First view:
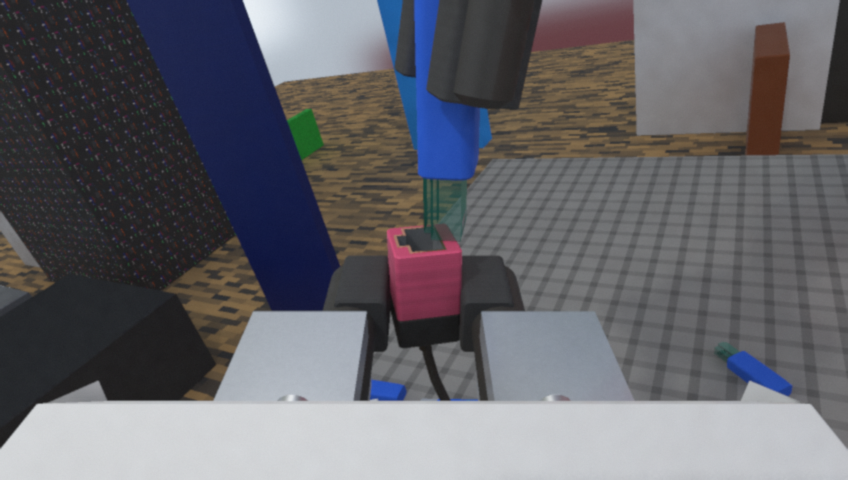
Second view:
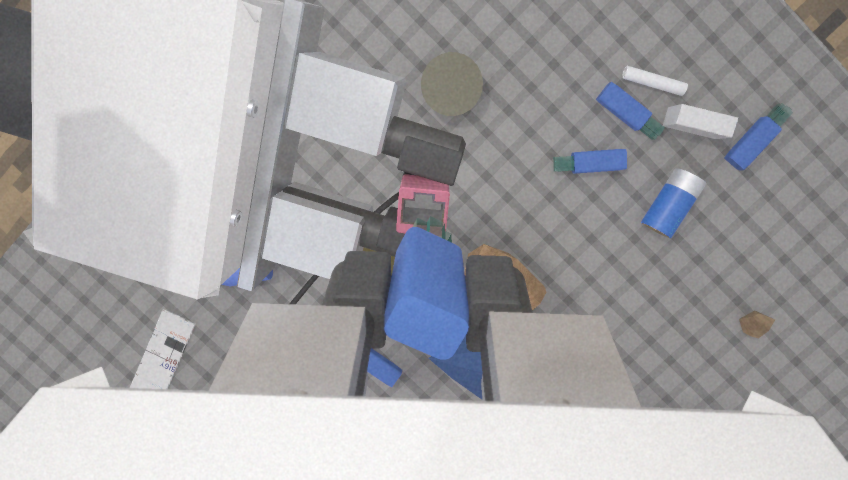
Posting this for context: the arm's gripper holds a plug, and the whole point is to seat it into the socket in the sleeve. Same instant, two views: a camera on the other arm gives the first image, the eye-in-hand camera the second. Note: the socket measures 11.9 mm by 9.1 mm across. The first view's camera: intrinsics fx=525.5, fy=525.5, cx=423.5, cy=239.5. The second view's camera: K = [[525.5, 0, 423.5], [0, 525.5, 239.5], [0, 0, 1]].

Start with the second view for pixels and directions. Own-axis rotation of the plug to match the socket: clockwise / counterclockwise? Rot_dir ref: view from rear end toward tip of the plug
Counterclockwise
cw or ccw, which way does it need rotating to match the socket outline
ccw
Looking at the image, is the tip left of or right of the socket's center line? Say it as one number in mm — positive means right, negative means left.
+2
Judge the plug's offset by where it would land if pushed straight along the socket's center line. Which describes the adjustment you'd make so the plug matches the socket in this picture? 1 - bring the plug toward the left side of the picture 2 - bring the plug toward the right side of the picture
1
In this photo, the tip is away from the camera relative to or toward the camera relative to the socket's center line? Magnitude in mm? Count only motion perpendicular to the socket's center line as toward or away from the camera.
Away, 7 mm
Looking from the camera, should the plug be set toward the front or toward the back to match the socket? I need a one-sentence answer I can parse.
It should be set toward the front.
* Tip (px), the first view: (449, 230)
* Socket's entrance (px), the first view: (422, 238)
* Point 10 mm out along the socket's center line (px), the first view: (422, 197)
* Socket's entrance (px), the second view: (422, 212)
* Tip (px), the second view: (429, 234)
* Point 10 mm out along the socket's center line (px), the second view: (421, 223)
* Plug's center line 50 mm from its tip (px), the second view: (426, 314)
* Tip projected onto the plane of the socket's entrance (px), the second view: (429, 234)
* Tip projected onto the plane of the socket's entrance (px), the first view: (449, 231)
